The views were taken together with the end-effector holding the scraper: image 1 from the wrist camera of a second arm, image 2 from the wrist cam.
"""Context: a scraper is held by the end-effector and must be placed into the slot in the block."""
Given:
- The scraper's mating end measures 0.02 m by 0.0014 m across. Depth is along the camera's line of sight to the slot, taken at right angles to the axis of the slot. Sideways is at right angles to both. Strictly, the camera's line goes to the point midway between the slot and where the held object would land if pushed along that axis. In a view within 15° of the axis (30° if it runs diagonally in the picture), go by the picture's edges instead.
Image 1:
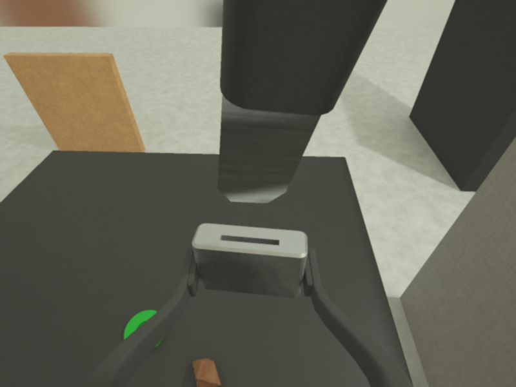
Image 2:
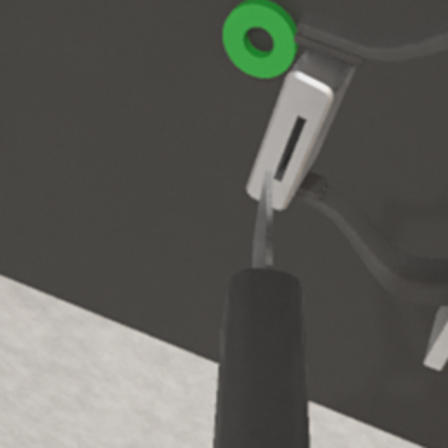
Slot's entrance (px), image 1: (249, 240)
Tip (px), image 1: (248, 201)
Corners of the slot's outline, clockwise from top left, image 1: (221, 234), (279, 239), (279, 245), (219, 240)
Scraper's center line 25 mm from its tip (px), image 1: (261, 151)
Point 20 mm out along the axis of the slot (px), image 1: (248, 197)
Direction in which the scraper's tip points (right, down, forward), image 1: [-0.15, 0.50, 0.85]
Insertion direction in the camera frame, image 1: [0.00, 0.77, 0.64]
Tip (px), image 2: (262, 190)
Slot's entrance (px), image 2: (289, 150)
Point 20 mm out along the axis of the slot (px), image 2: (260, 194)
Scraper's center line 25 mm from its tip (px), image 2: (261, 252)
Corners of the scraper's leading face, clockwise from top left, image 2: (265, 169), (267, 169), (260, 210), (257, 210)
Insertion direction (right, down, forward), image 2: [0.35, -0.69, 0.64]
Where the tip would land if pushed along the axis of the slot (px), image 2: (288, 150)
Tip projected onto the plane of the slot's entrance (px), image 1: (249, 239)
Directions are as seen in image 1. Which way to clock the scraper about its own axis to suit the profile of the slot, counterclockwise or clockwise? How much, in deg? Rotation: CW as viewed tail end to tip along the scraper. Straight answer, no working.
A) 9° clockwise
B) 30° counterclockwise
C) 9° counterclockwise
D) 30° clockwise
A
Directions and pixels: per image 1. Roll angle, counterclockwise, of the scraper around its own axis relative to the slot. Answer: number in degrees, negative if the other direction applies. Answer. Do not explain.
9
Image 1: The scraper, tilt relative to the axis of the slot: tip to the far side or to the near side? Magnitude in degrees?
Far side, 20°
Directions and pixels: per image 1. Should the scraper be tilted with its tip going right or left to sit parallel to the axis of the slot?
Right
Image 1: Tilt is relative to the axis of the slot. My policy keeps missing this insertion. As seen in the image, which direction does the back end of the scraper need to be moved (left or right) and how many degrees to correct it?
Left, 8 degrees
